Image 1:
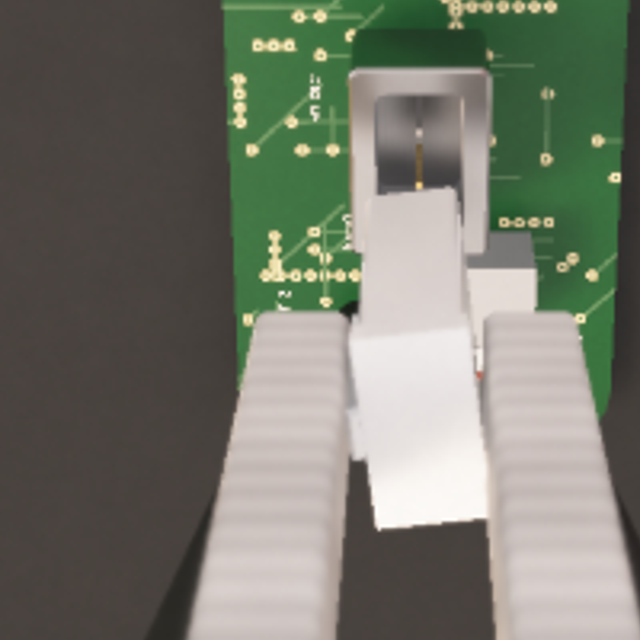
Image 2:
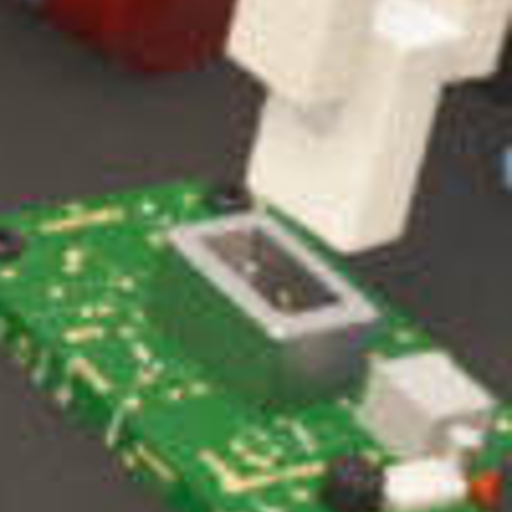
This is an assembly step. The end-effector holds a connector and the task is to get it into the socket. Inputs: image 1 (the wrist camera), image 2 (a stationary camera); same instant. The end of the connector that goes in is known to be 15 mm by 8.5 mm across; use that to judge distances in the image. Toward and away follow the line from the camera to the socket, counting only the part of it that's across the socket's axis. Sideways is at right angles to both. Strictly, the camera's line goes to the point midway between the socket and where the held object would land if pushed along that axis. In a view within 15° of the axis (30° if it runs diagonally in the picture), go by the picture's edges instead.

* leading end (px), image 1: (420, 262)
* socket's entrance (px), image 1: (419, 165)
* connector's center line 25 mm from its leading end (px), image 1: (421, 425)
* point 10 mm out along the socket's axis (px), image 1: (420, 214)
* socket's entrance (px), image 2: (270, 270)
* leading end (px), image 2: (322, 211)
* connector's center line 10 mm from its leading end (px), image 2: (343, 131)
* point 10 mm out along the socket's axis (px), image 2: (292, 194)
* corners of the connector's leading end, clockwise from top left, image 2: (242, 185), (299, 168), (402, 237), (345, 255)
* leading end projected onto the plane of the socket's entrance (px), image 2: (297, 293)
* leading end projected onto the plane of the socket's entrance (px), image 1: (420, 206)
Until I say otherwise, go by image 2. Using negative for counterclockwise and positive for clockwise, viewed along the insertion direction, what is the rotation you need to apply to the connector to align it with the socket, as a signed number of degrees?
+7.0°
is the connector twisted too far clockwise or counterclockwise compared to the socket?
counterclockwise
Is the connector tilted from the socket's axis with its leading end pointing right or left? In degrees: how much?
right, 1.7°
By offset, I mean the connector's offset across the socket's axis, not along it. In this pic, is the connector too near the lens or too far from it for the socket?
Too near
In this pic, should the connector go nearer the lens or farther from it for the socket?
Farther
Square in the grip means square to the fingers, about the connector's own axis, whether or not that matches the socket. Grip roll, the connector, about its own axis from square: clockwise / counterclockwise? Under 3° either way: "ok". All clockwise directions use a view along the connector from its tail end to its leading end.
counterclockwise
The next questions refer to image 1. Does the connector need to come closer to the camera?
Yes.
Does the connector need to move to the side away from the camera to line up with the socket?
No
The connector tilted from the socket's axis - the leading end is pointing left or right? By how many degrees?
0.0°
